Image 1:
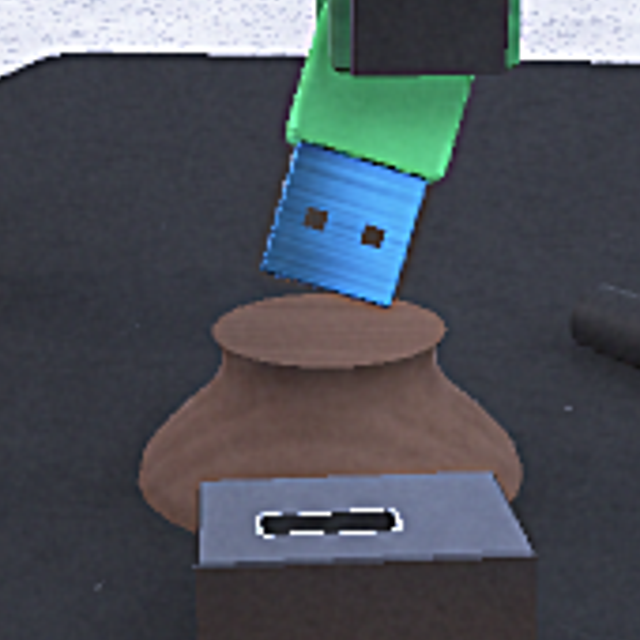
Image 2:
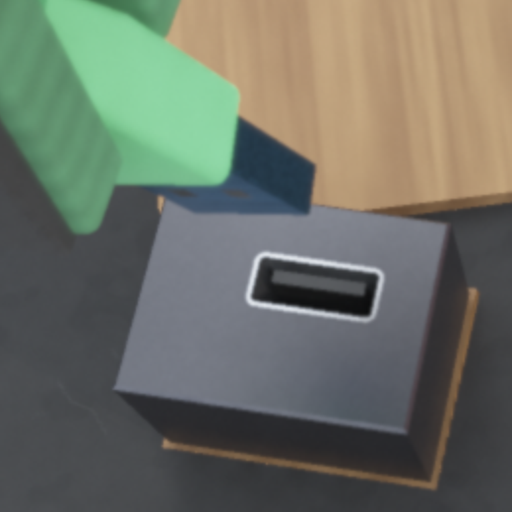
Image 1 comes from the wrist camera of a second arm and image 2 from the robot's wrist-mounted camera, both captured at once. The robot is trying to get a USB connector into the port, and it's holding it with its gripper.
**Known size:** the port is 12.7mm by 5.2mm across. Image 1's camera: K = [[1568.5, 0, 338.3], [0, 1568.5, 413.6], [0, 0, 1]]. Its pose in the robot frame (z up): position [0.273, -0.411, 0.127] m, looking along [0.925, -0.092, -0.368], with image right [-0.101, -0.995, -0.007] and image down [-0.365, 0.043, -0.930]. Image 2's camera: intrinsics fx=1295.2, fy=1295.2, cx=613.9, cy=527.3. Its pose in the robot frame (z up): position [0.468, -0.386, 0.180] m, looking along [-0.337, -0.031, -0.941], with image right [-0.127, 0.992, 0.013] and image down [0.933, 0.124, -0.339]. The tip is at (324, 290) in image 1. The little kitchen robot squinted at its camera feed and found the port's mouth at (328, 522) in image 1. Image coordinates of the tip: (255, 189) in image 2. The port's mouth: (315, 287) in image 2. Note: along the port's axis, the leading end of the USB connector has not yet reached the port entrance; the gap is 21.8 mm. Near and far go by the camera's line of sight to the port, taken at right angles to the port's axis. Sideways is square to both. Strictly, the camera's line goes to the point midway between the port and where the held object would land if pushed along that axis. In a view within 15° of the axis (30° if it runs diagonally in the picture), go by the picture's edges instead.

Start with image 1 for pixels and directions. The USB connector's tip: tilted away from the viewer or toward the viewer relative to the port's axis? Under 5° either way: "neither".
Toward
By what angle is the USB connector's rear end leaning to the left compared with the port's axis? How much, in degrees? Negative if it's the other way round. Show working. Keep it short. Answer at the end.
Tip at (324, 290)
10 mm back along its center line: (355, 182)
If it were straight, that would be at (322, 178)
The difference has a component of 33.4 px to the right
At about 11.25 px/mm, that's 33.4 / 11.25 = 3.0 mm
Its rear end leans asin(3.0 / 10) = 17° that way, so its tip points to the left
Answer: -17
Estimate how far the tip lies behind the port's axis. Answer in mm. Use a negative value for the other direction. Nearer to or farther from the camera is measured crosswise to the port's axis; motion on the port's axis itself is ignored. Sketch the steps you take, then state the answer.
Image 1: tip at (324, 290), port at (328, 522)
Image 2: tip at (255, 189), port at (315, 287)
Let g be the gap along the axis, d the offset away from image 1's camera, and s the offset to the right in image 1
s ≈ -0.1 mm
In image 1 it looks 20.9 mm out along the axis: 0.94 g + 0.34 d = 20.9
In image 2 it looks 9.4 mm out along the axis: 0.47 g - 0.67 d + 0.58 s = 9.4
Solving: g = 21.8 mm, d = 1.2 mm
Answer: 1.2
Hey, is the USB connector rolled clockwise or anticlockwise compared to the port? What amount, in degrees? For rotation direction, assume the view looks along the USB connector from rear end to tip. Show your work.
Across its tip, its midline runs from (259, 270) to (387, 308)
Matched to the port, that would run from (259, 270) to (387, 308)
So it's rolled about 0°
Answer: 0°
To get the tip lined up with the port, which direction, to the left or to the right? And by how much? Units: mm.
0.1 mm right
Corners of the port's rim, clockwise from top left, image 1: (260, 516), (393, 511), (399, 530), (261, 535)
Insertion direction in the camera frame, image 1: [0.01, 0.96, 0.28]
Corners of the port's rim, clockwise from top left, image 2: (260, 255), (381, 273), (371, 319), (248, 301)
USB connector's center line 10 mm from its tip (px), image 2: (178, 147)
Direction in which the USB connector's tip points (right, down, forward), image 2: [0.34, 0.09, 0.94]
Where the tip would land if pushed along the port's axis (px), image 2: (313, 297)
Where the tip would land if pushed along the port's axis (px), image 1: (327, 519)
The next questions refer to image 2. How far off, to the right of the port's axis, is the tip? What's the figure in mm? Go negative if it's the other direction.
-0.6
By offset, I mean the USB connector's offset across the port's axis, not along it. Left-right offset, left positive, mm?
0.6 mm
